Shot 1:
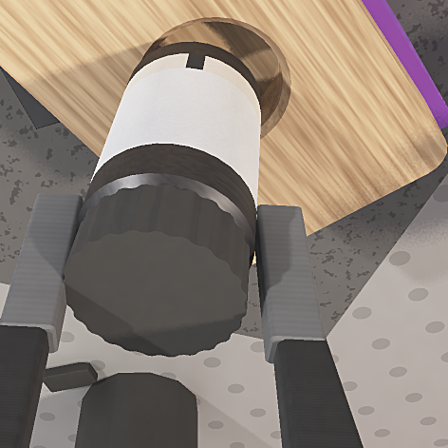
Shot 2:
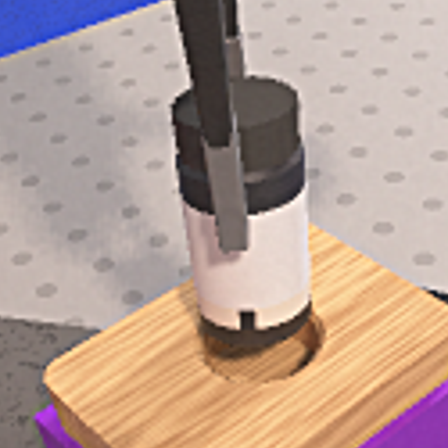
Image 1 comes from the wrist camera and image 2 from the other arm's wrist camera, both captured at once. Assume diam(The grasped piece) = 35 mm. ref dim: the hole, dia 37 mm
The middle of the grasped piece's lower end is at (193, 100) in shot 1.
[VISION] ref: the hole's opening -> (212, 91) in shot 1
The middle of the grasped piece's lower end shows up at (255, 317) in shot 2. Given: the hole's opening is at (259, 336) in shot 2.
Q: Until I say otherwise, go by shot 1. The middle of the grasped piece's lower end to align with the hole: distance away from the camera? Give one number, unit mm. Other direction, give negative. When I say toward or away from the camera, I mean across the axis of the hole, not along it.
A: -0.5

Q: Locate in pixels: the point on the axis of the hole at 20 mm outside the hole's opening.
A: (214, 134)

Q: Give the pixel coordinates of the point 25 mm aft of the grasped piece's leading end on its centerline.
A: (182, 157)

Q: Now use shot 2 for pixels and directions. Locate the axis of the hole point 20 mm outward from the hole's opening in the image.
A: (254, 286)

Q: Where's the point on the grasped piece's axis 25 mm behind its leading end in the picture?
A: (248, 247)

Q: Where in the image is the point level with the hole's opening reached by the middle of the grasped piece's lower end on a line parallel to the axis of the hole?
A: (256, 326)

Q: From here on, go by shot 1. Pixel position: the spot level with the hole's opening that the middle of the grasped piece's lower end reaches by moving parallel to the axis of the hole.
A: (194, 93)
